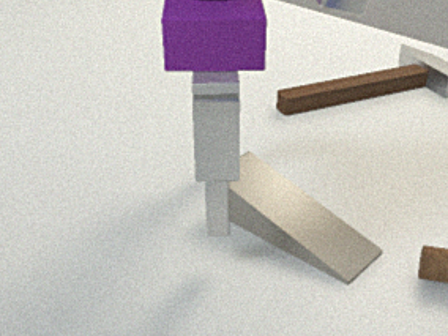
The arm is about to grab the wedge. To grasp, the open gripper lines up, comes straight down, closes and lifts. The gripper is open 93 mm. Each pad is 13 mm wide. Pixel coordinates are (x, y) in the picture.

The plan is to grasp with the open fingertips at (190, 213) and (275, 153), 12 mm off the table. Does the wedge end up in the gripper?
Yes
